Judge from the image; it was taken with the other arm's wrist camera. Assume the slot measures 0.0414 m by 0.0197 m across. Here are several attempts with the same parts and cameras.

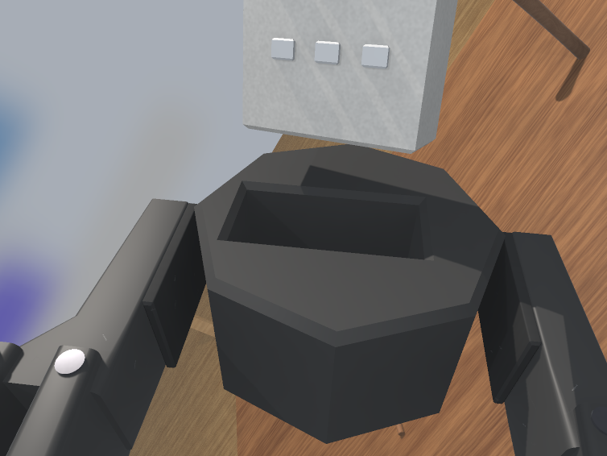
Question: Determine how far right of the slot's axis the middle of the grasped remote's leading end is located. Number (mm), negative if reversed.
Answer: +1
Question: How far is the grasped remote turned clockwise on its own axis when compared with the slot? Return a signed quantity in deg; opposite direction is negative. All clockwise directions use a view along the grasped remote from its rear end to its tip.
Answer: +21
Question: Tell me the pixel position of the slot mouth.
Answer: [328, 216]
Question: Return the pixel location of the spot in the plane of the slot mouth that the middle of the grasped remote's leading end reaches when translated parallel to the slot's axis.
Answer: [335, 187]
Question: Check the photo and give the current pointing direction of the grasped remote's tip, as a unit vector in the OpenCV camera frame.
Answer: [-0.07, 0.92, 0.38]
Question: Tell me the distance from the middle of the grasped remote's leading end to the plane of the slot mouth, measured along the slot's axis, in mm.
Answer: 14 mm

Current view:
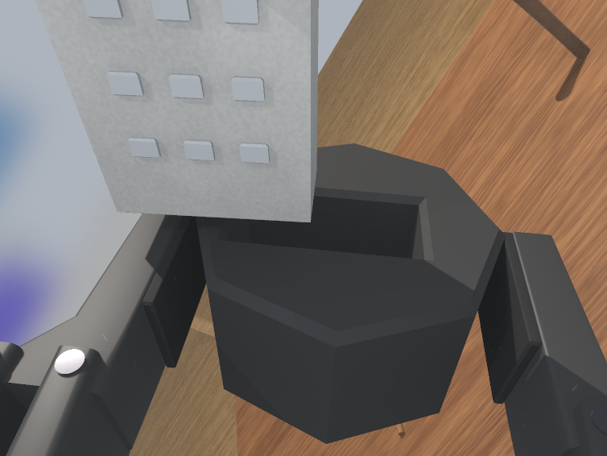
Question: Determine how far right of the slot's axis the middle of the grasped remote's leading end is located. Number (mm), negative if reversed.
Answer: -23
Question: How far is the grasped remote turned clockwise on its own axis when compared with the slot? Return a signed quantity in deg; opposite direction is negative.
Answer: -2
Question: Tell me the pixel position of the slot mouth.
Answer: [328, 216]
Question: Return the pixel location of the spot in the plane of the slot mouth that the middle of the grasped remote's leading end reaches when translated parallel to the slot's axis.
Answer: [225, 211]
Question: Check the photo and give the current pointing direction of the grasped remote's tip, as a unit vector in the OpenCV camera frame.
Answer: [-0.02, 0.70, 0.71]
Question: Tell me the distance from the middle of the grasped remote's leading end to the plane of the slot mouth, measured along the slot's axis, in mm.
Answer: 5 mm

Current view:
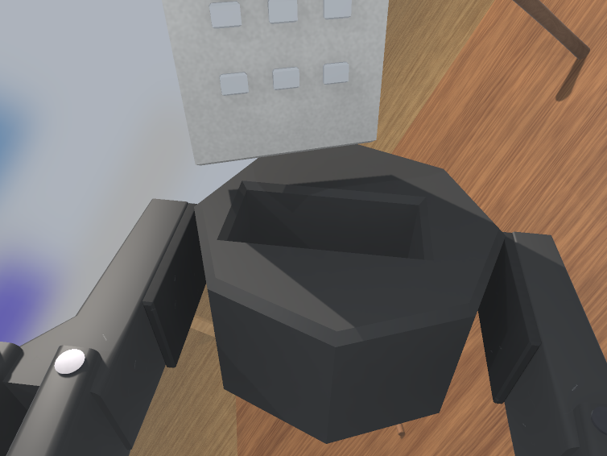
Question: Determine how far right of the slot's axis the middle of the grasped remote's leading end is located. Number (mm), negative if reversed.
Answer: -11
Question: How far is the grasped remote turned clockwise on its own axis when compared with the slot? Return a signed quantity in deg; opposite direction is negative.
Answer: -21
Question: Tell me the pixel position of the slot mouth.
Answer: [328, 216]
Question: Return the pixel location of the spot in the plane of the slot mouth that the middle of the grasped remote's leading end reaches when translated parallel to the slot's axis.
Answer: [282, 181]
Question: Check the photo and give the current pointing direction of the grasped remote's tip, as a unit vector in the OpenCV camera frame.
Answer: [0.00, 0.75, 0.66]
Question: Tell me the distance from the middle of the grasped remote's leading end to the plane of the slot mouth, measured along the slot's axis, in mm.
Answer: 12 mm

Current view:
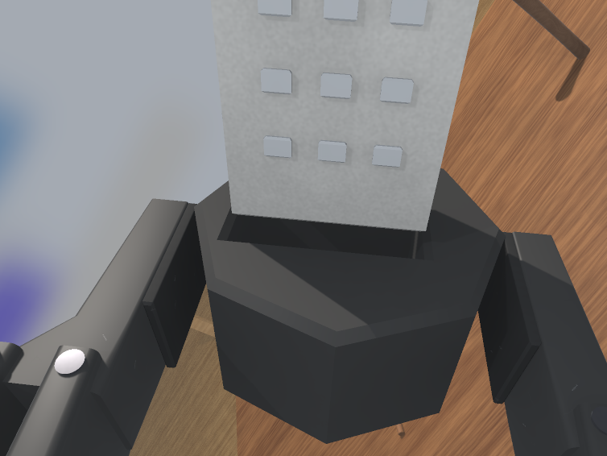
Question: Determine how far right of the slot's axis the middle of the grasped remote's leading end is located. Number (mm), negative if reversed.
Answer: 0
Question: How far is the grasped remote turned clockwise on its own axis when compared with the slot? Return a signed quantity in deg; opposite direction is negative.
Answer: 0
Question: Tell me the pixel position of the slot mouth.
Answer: [328, 216]
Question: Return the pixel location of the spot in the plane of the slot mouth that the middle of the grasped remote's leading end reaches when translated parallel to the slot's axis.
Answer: [330, 216]
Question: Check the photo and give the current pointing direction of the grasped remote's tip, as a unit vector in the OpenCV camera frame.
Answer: [-0.04, 0.77, 0.64]
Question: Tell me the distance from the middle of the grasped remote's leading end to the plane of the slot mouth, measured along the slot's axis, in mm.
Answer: 4 mm

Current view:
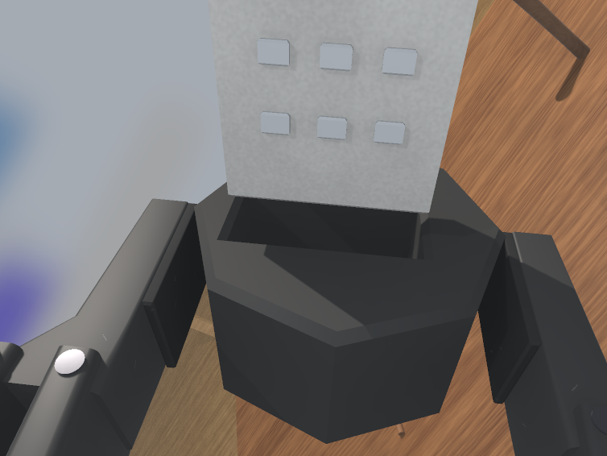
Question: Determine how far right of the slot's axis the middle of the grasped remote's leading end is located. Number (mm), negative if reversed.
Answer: 0
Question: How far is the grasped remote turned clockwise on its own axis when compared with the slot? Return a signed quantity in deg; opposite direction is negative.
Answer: 0
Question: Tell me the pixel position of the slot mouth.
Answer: [328, 216]
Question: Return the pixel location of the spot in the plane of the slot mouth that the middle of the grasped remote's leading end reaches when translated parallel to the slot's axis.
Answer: [328, 216]
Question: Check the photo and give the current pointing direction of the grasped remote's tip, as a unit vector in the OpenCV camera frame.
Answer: [-0.04, 0.77, 0.64]
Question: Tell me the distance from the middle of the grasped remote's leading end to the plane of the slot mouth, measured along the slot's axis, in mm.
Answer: 9 mm
